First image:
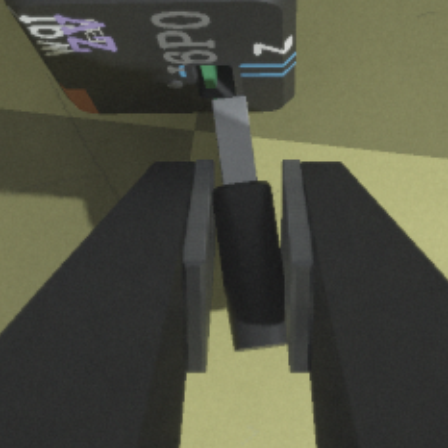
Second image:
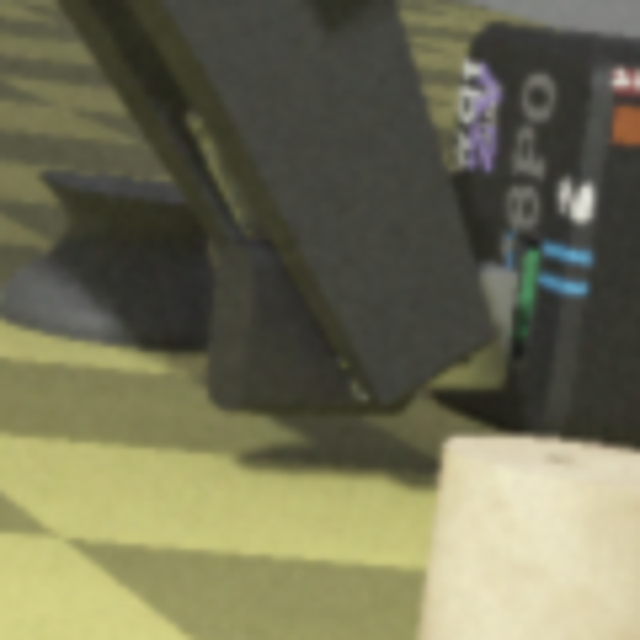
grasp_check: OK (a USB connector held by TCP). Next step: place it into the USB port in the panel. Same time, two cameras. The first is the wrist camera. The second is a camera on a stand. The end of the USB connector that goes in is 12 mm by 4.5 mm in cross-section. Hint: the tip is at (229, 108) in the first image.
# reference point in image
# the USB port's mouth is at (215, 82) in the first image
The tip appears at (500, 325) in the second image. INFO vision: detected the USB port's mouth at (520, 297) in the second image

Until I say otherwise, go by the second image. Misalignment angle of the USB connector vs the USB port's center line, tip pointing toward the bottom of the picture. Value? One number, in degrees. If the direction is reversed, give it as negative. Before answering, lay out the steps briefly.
Tip at (500, 325)
30 mm back along its center line: (252, 327)
If it were straight, that would be at (236, 302)
The difference has a component of 23.6 px toward the bottom of the picture
At about 9.96 px/mm, that's 23.6 / 9.96 = 2.4 mm
Its tail end leans asin(2.4 / 30) = 5° that way, so its tip points toward the top of the picture
=> -5

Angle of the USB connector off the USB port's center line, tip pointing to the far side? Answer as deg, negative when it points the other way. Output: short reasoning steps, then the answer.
If it were straight, the USB connector would be seen about 63° from end-on
It's seen about 56° from end-on
Its tail end leans 63 - 56 = 7° to the near side, so its tip points to the far side
=> 7

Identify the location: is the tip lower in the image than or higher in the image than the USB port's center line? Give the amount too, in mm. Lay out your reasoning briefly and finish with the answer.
Tip at (500, 325), USB port at (520, 297)
Gap along the axis ≈ 2.8 mm
Pushed straight in, it lands at (524, 327)
Its miss has a component of 28.9 px toward the bottom of the picture
Scale that way ≈ 9.65 px/mm
Offset = 28.9 / 9.65 = 3.0 mm
=> Lower, 3.0 mm

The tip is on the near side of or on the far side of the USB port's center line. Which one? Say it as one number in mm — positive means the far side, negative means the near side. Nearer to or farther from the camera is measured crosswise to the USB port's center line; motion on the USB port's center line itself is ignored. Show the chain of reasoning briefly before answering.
The second image: tip at (500, 325), USB port at (520, 297)
The first image: tip at (229, 108), USB port at (215, 82)
Let g be the gap along the axis, d the offset away from the second image's camera, and s the offset downward in the second image
s ≈ 3.0 mm
In the second image it looks 1.8 mm out along the axis: 0.89 g + 0.46 d = 1.8
In the first image it looks 2.0 mm across the axis (right is positive): -0.98 d + 0.19 s = 2.0
Solving: g = 2.8 mm, d = -1.5 mm
=> -1.5

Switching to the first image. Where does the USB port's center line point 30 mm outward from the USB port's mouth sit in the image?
(213, 304)

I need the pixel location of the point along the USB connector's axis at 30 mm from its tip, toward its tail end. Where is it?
(259, 327)

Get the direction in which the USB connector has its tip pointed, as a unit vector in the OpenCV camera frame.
[-0.14, -0.98, 0.18]

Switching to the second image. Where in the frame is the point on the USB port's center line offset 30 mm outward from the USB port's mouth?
(258, 274)

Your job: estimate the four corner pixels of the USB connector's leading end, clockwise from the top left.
(495, 264), (519, 272), (506, 386), (482, 377)

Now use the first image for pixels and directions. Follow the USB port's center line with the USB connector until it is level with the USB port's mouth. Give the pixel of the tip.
(229, 89)
